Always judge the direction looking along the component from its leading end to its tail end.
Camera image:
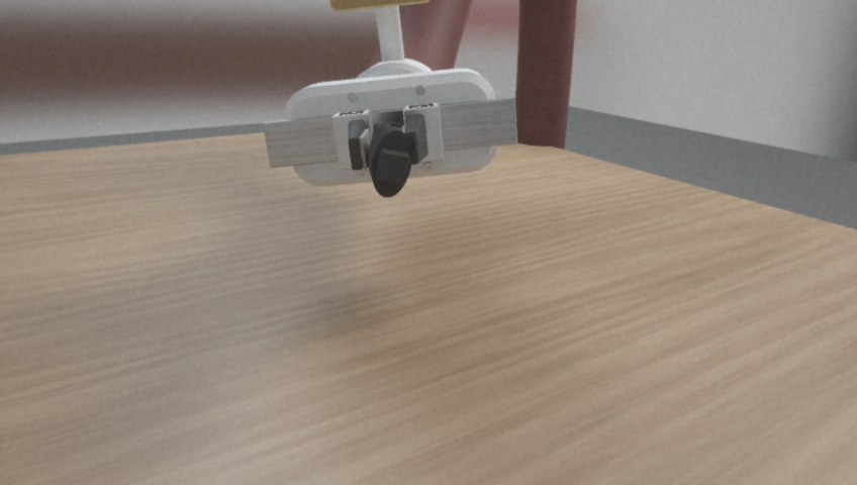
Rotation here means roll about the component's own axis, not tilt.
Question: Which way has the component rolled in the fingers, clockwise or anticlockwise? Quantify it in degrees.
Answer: clockwise, 18°

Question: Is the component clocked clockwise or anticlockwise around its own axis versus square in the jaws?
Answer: clockwise
